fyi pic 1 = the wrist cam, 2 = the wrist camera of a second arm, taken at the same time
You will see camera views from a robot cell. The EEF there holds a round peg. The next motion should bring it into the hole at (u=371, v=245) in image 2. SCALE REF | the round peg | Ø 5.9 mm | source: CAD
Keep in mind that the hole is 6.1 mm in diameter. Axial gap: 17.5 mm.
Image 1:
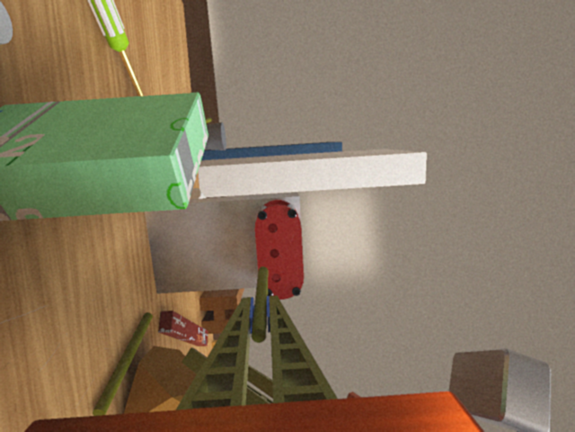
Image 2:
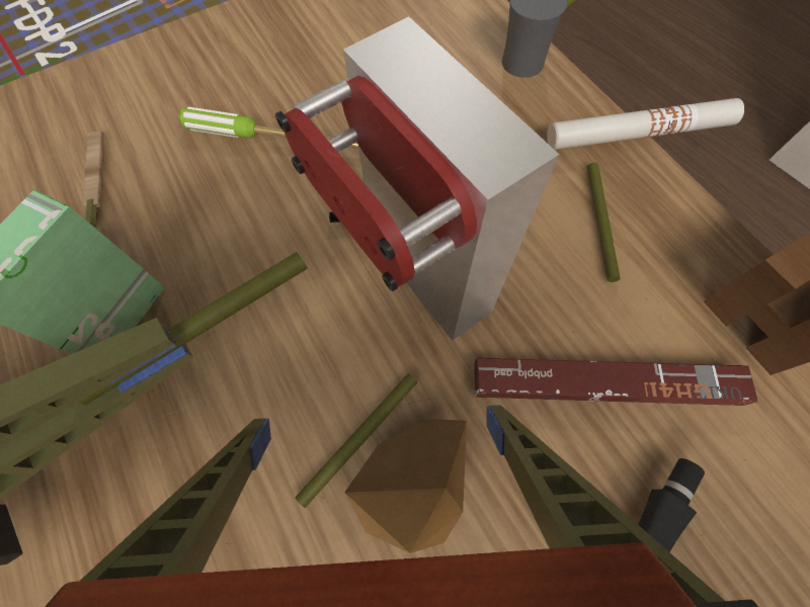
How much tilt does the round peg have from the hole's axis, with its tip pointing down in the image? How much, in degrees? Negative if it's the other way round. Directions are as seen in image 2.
0

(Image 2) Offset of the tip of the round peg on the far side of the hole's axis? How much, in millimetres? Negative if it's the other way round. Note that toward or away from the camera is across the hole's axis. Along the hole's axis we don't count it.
+11.8

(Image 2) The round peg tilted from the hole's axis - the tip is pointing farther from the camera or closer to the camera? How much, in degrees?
1 deg farther

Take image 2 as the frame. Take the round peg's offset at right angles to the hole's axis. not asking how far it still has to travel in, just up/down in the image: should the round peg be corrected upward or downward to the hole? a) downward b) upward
a

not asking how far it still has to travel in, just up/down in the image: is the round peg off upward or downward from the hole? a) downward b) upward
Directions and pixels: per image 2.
b
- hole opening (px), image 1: [276, 278]
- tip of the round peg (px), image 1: [263, 271]
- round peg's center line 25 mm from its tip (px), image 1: [261, 289]
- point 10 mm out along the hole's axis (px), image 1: [276, 284]
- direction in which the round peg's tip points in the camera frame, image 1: [-0.02, -0.21, 0.98]
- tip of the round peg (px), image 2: [301, 260]
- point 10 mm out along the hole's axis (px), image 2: [341, 264]
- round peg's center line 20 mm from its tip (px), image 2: [241, 296]
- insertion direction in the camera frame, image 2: [0.81, -0.54, 0.22]
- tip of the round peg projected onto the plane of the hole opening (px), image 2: [351, 230]
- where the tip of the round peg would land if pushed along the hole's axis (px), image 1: [264, 261]

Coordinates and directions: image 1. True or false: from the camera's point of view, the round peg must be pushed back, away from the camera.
True

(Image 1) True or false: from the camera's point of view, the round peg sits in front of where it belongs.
True
